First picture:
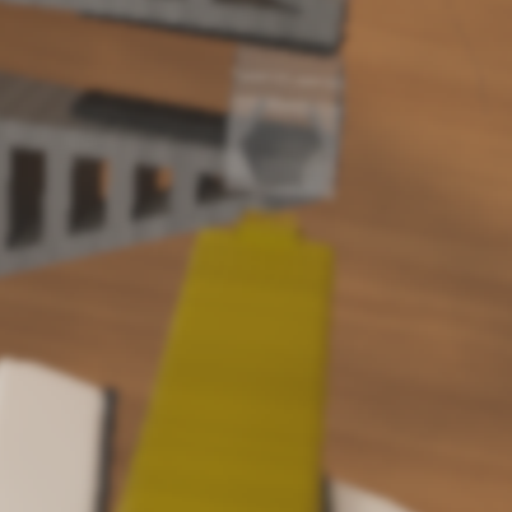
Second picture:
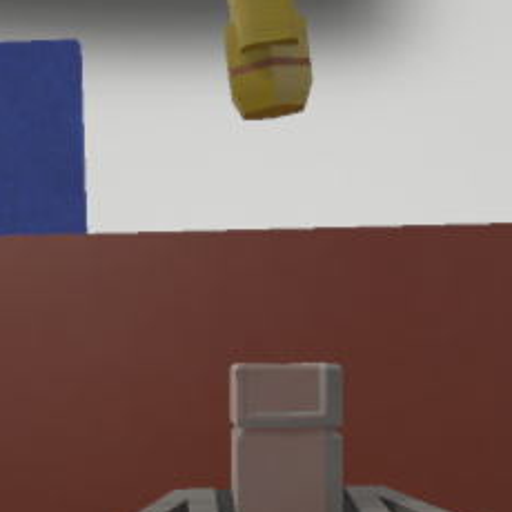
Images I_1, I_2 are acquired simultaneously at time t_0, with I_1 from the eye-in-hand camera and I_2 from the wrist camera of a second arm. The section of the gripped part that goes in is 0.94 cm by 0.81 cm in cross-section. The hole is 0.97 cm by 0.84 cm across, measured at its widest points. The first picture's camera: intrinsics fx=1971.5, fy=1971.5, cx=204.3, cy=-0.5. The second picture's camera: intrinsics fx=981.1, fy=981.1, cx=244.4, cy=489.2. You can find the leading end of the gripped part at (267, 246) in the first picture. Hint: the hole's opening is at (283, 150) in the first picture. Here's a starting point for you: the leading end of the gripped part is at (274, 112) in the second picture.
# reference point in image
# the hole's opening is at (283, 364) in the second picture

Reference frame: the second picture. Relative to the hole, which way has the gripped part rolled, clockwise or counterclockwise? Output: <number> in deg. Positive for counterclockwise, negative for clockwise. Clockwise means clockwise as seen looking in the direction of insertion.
-2
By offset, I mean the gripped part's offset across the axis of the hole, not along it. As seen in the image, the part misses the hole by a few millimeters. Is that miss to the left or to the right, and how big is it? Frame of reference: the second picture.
To the left, 0.9 mm
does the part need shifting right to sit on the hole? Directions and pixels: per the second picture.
yes
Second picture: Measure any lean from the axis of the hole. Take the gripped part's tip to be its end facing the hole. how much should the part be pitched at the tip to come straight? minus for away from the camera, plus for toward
+3°
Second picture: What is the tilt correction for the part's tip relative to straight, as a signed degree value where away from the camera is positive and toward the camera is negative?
-3°
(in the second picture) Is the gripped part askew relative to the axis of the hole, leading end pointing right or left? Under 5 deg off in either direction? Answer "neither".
right
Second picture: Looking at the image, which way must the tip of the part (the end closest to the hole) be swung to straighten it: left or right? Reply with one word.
left
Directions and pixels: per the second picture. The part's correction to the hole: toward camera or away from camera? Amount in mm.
Away from camera, 1.3 mm.
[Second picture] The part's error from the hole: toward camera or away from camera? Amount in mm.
Toward camera, 1.3 mm.
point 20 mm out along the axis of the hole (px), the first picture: (279, 230)
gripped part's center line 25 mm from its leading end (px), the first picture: (250, 340)
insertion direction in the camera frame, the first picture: [0.06, -0.32, 0.94]
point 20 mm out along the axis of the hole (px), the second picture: (282, 171)
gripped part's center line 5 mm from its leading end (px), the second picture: (267, 61)
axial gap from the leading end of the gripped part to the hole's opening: 25.6 mm
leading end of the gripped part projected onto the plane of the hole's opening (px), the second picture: (275, 364)
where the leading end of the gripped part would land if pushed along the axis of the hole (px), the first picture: (273, 140)
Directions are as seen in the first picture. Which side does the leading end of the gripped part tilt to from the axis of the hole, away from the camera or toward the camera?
away
